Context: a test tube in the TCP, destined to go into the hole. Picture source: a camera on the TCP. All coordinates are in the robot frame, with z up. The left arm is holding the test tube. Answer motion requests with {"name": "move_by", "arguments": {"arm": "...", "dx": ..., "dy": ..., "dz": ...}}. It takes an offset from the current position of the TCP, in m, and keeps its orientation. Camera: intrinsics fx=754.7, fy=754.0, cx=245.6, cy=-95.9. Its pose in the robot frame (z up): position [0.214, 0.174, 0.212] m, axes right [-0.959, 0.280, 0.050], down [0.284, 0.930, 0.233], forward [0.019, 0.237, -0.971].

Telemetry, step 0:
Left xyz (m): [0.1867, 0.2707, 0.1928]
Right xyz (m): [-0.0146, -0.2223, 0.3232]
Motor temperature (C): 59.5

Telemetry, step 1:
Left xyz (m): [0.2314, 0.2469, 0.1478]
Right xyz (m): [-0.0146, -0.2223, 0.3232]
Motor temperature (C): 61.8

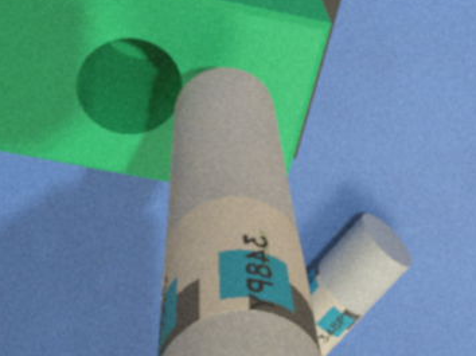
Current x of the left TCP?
0.2314

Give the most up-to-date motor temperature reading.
61.8 C
